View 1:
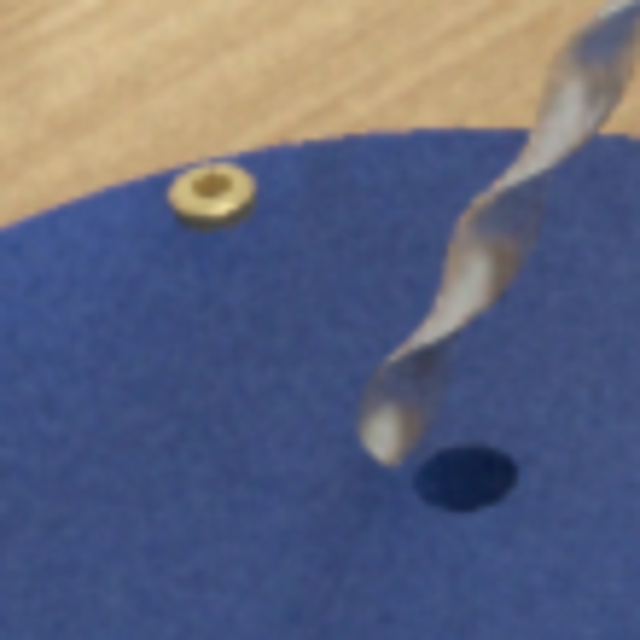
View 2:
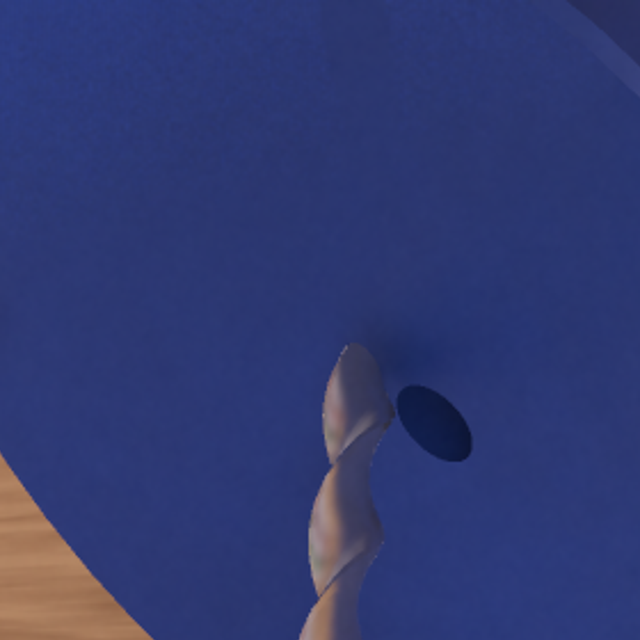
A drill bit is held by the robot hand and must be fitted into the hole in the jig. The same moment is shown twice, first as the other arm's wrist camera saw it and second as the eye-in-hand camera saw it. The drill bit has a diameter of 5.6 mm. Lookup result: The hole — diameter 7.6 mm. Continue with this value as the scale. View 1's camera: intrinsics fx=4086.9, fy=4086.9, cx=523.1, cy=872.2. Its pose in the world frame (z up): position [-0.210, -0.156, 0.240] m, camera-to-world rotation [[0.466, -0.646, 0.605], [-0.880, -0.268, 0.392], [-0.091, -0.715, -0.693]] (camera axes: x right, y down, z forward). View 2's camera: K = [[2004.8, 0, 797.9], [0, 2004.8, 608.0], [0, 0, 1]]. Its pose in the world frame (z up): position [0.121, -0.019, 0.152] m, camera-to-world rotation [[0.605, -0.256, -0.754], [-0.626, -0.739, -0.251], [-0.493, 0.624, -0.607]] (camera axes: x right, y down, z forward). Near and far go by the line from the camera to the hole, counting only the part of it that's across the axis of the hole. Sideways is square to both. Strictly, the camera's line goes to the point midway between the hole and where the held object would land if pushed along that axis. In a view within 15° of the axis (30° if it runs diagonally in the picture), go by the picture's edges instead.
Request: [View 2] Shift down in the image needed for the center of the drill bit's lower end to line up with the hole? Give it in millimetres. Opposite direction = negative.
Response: 7.0
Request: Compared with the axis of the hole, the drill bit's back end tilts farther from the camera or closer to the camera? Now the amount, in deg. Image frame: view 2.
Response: 24 deg closer
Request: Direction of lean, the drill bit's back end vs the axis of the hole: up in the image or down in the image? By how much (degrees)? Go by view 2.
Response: 26 deg down
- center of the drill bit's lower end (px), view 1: (376, 443)
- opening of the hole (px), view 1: (465, 478)
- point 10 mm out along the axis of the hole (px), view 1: (451, 366)
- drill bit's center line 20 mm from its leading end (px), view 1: (506, 217)
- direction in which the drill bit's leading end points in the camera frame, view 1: [-0.47, 0.73, 0.50]
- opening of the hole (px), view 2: (434, 424)
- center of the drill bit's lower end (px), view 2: (363, 369)
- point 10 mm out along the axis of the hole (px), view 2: (357, 496)
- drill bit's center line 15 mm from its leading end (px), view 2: (351, 495)
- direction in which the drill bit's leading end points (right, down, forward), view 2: [-0.09, -0.72, 0.69]
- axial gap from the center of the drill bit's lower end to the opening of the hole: 1.4 mm
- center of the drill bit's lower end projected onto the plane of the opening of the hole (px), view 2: (374, 359)
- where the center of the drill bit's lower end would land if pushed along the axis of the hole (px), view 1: (378, 458)
